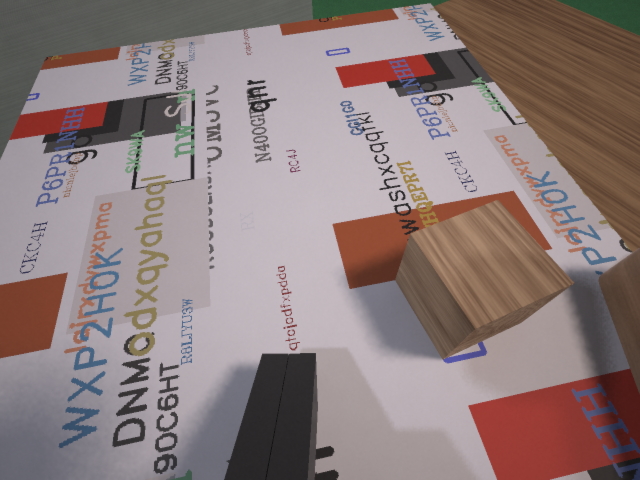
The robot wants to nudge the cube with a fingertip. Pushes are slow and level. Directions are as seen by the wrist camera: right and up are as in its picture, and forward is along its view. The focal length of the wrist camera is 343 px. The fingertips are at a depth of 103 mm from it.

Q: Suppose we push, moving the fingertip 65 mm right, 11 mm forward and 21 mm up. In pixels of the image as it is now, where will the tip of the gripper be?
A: (490, 302)

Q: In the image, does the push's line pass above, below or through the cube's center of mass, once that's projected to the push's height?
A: Below it

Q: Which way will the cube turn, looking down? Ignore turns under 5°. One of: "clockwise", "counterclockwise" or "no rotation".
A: counterclockwise

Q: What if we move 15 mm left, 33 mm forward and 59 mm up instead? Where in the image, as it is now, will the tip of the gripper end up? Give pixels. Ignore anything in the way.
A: (259, 196)

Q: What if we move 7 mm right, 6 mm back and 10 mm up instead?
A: (315, 353)
